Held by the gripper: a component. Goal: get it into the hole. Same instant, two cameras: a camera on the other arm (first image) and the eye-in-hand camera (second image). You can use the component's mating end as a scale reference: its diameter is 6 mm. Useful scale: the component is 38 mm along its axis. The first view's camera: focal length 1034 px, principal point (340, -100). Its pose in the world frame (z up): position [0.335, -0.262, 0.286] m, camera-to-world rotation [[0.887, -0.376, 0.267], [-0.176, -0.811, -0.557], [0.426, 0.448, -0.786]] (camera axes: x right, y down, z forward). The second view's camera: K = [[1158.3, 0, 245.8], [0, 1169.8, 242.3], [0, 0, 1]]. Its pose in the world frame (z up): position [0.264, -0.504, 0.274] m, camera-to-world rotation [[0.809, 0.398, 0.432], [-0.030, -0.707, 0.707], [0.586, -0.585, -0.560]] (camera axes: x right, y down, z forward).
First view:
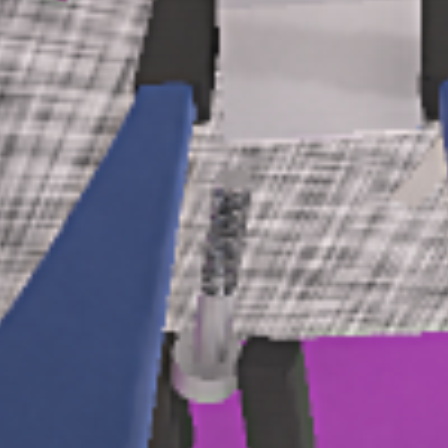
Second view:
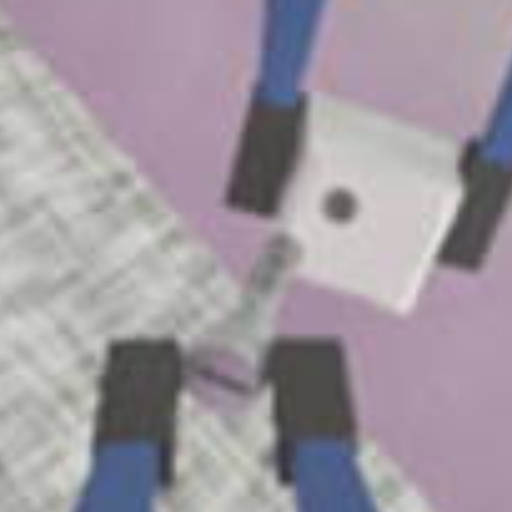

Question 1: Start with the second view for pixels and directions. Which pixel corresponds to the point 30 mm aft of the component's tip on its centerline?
(236, 347)
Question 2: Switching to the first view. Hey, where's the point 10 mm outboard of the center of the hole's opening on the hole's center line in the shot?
(286, 179)
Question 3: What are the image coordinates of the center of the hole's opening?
(284, 118)
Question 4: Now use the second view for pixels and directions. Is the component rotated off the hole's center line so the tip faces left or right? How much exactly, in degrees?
right, 10°
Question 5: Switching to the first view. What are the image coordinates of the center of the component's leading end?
(234, 178)
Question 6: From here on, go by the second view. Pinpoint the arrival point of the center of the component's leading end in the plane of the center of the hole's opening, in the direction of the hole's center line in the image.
(287, 215)
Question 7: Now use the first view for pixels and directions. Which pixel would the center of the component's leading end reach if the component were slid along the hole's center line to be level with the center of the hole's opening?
(230, 106)
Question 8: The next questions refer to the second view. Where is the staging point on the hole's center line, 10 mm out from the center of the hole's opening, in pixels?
(340, 233)
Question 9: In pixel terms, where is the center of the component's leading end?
(284, 248)
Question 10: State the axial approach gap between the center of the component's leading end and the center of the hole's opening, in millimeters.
12 mm
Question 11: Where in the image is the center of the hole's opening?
(340, 206)
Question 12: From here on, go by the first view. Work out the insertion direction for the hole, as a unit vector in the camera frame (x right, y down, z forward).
[-0.02, -0.95, -0.30]
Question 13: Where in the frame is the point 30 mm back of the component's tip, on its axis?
(211, 338)
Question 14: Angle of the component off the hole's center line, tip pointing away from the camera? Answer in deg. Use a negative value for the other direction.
-3
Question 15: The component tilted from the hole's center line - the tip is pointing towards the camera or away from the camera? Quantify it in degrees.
towards, 3°
